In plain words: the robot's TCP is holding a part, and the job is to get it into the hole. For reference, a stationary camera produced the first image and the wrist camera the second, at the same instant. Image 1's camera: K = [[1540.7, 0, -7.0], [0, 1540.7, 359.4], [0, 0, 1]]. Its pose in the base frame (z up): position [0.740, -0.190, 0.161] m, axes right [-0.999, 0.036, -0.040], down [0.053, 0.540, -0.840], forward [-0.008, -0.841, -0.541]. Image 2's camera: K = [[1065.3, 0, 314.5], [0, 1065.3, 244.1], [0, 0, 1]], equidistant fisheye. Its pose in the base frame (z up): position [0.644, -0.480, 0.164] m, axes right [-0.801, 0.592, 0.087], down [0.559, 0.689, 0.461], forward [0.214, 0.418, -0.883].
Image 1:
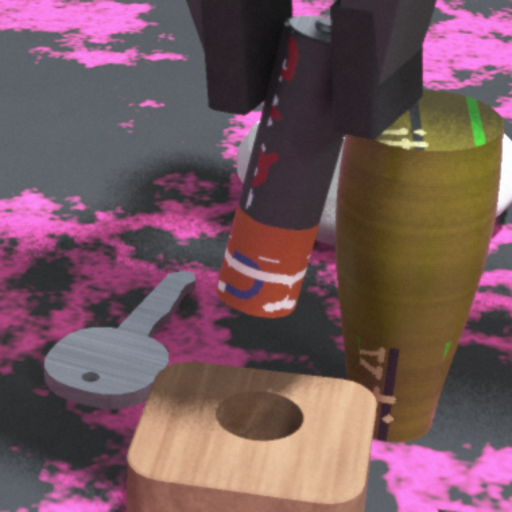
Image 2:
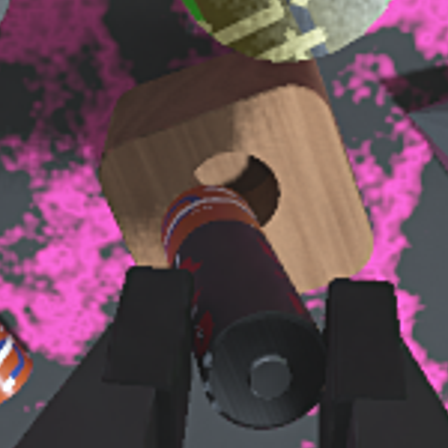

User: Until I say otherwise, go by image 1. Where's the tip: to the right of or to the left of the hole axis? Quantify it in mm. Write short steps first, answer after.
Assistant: Tip at x=255, y=299, hole at x=259, y=415
Gap along the axis ≈ 21.2 mm
Pushed straight in, it lands at x=249, y=397
Its miss has a component of 11.5 px to the left
Scale that way ≈ 5.52 px/mm
Offset = 11.5 / 5.52 = 2.1 mm
Answer: 2.1 mm left
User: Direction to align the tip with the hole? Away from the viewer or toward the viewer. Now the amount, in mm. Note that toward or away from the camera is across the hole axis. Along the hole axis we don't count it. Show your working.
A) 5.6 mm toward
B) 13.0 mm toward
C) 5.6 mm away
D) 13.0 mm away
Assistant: Image 1: tip at x=255, y=299, hole at x=259, y=415
Image 2: tip at x=207, y=229, hole at x=233, y=195
Let g be the gap along the axis, d the offset away from image 1's camera, and s the offset to the right in image 1
s ≈ -2.1 mm
In image 1 it looks 20.6 mm out along the axis: 0.82 g + 0.57 d = 20.6
In image 2 it looks 5.0 mm out along the axis: 0.42 g - 0.83 d - 0.37 s = 5.0
Solving: g = 21.2 mm, d = 5.6 mm
Answer: A
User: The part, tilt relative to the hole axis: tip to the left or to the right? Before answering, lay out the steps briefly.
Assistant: Tip at x=255, y=299
30 mm back along its center line: x=297, y=143
If it were straight, that would be at x=264, y=144
The difference has a component of 33.4 px to the right
At about 6.06 px/mm, that's 33.4 / 6.06 = 5.5 mm
Its back end leans asin(5.5 / 30) = 11° that way, so its tip points to the left
Answer: Left
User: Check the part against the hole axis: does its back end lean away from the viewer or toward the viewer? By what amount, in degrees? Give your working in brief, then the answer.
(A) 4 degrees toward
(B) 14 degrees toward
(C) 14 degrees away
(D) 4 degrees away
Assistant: If it were straight, the part would be seen about 60° from end-on
It's seen about 64° from end-on
Its back end leans 64 - 60 = 4° away from the viewer, so its tip points toward the viewer
Answer: D
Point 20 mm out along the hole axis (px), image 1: x=265, y=321
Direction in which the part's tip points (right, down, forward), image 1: [-0.15, 0.85, 0.50]
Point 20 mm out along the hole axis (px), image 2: x=236, y=249
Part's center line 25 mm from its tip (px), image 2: x=232, y=289
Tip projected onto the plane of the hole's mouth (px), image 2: x=208, y=173
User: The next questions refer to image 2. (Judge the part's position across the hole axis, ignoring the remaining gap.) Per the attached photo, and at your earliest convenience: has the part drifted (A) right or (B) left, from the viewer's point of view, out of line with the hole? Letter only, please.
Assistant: B
